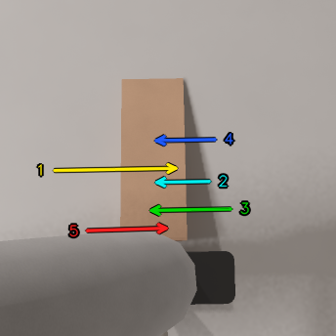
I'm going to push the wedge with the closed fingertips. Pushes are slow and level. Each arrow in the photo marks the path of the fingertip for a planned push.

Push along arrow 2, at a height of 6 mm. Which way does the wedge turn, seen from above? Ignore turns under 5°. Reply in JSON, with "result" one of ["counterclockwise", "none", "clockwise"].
{"result": "none"}
